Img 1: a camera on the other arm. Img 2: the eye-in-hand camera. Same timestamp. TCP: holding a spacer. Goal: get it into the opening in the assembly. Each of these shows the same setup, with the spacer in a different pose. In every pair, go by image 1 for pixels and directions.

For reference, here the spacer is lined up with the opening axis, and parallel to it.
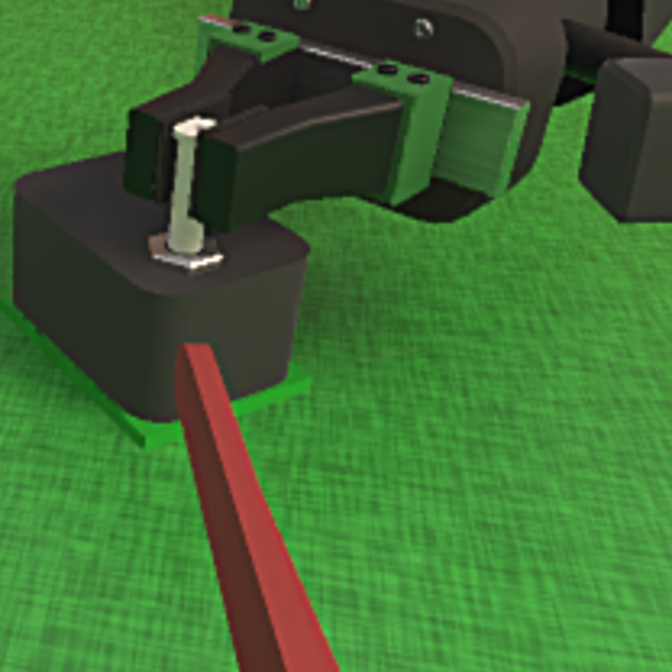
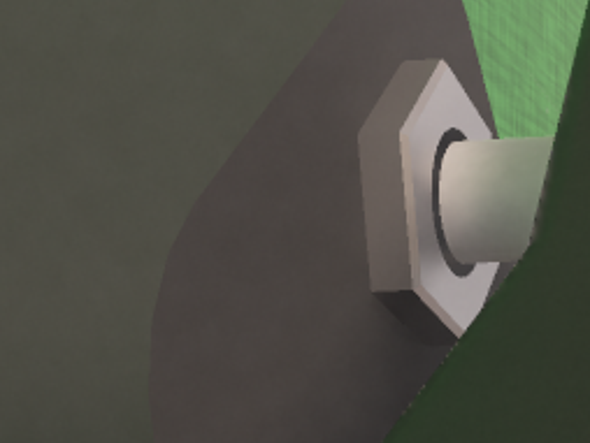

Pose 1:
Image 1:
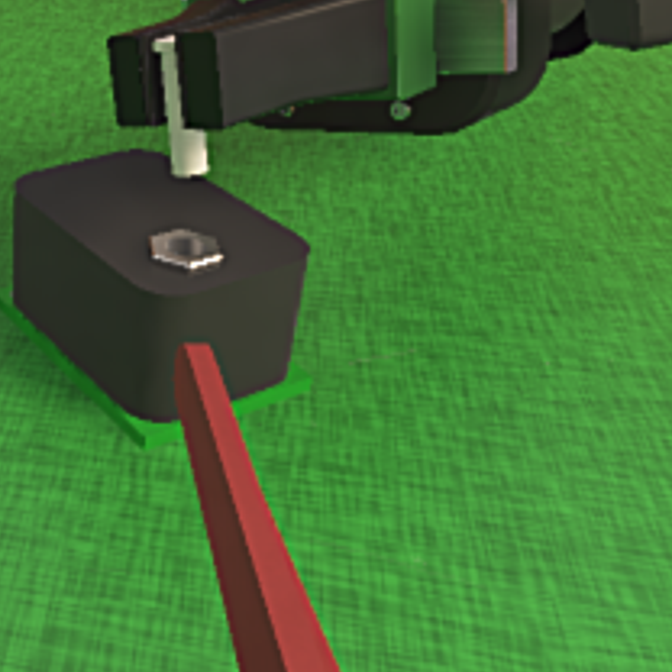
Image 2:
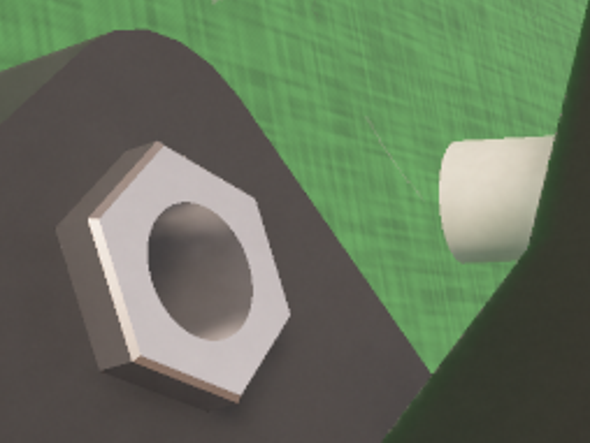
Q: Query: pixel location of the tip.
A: (190, 171)
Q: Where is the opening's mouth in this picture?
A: (184, 246)

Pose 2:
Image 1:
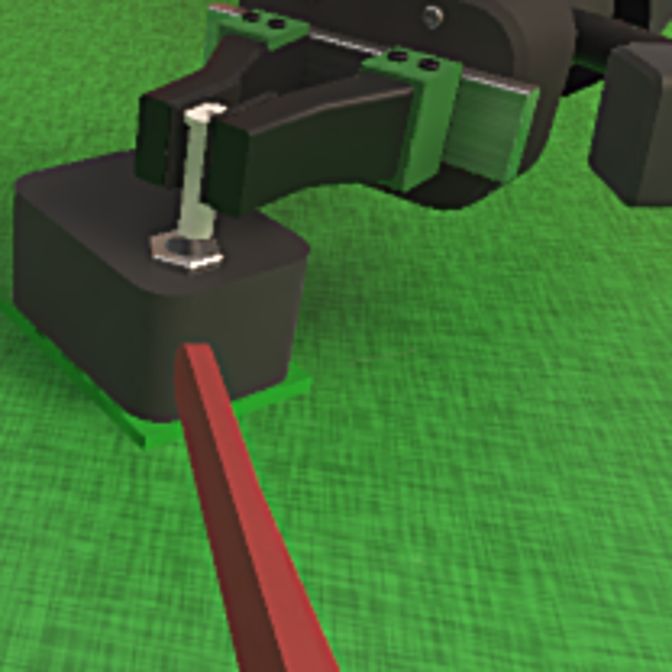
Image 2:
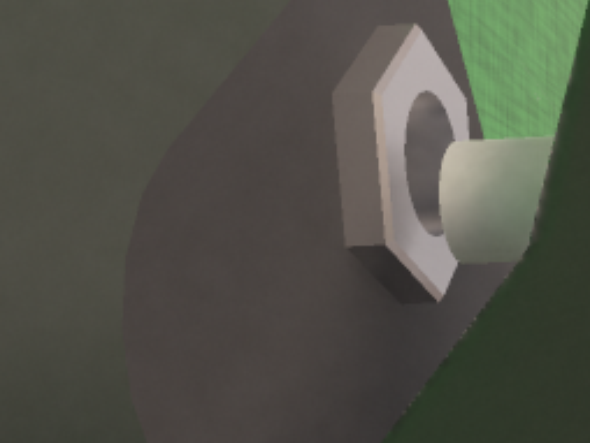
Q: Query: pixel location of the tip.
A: (195, 231)
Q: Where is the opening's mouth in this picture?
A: (184, 246)
